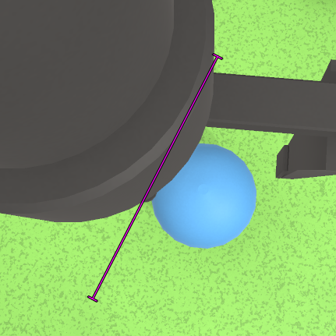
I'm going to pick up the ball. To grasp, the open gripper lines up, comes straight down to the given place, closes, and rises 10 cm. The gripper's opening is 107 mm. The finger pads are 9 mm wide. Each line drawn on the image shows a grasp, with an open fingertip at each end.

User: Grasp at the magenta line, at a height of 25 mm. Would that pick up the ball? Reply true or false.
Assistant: false
